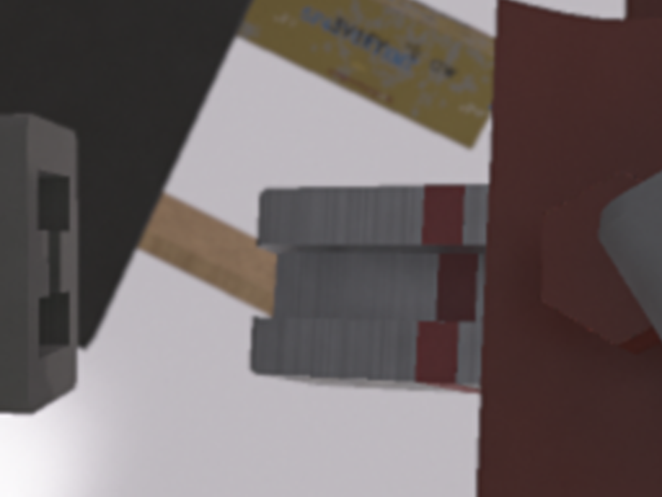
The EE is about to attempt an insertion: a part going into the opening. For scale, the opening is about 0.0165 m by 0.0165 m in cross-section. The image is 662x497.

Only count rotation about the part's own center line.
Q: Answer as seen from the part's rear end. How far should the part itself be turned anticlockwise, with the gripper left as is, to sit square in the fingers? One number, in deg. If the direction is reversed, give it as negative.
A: -8
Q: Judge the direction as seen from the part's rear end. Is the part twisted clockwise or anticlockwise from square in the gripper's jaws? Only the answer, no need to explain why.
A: Anticlockwise
